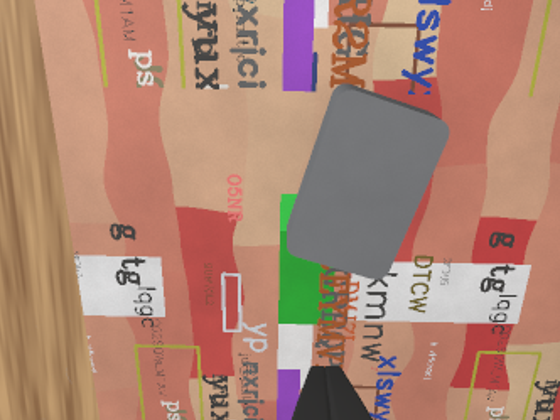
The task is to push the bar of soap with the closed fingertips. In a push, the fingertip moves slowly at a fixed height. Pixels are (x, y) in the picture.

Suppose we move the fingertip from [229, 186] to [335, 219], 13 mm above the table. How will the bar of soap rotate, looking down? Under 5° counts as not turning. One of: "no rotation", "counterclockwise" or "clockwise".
counterclockwise
